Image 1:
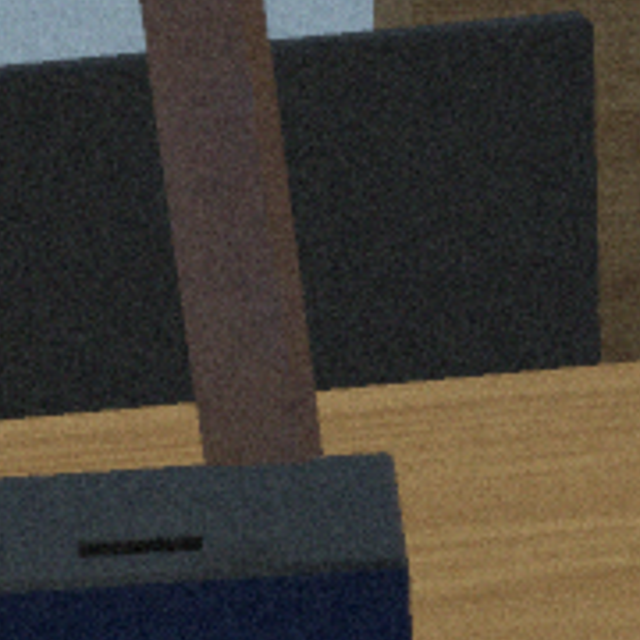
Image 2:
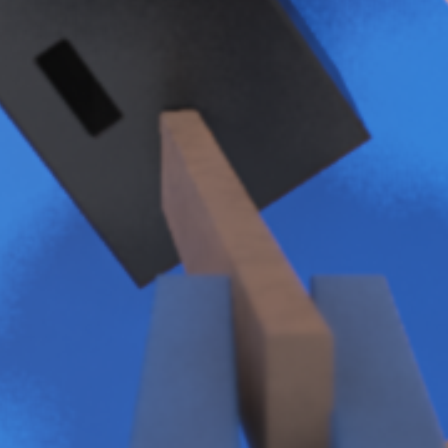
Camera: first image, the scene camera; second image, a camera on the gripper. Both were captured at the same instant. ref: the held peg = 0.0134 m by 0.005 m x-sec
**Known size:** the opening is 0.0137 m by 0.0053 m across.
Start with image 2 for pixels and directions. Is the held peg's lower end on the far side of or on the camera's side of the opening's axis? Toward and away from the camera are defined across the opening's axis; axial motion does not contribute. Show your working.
Image 2: tip at [180, 161], opening at [78, 89]
Image 1: tip at [263, 459], opening at [140, 545]
Let g be the gap along the axis, d the offset away from image 2's camera, and s the offset to the right in image 2
s ≈ 13.2 mm
In image 2 it looks 8.5 mm out along the axis: 0.29 g + 0.95 d - 0.1 s = 8.5
In image 1 it looks 8.5 mm out along the axis: 0.94 g - 0.19 d + 0.26 s = 8.5
Solving: g = 7.0 mm, d = 8.2 mm
So: Far side
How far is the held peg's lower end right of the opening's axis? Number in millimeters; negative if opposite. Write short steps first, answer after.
Tip at [180, 161], opening at [78, 89]
Gap along the axis ≈ 6.9 mm
Pushed straight in, it lands at [178, 144]
Its miss has a component of 97.4 px right
Scale that way ≈ 7.37 px/mm
Offset = 97.4 / 7.37 = 13.2 mm
So: 13.2
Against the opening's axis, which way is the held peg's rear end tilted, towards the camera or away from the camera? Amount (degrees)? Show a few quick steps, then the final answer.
If it were straight, the held peg would be seen about 19° from end-on
It's seen about 13° from end-on
Its rear end leans 19 - 13 = 6° towards the camera, so its tip points away from the camera
So: 6 deg towards
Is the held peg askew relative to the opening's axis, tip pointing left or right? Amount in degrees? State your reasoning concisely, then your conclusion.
Tip at [180, 161]
50 mm back along its center line: [228, 264]
If it were straight, that would be at [200, 323]
The difference has a component of 28.6 px right
At about 9.84 px/mm, that's 28.6 / 9.84 = 2.9 mm
Its rear end leans asin(2.9 / 50) = 3° that way, so its tip points left
So: 3 deg left
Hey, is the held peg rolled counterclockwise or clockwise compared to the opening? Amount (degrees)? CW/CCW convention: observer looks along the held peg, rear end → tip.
34 deg clockwise
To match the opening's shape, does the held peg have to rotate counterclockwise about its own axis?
Yes
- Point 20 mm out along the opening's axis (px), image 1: [126, 372]
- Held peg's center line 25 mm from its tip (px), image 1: [233, 237]
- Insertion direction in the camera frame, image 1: [0.09, 0.92, 0.38]
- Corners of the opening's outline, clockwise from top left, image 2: [33, 60], [65, 38], [123, 118], [92, 139]
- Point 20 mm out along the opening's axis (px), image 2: [75, 136]
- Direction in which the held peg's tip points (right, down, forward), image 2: [-0.10, -0.17, 0.98]
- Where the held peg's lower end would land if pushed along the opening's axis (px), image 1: [267, 518]
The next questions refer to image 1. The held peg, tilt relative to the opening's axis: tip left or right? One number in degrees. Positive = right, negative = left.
4
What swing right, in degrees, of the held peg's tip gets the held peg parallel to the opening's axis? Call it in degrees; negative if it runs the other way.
-4
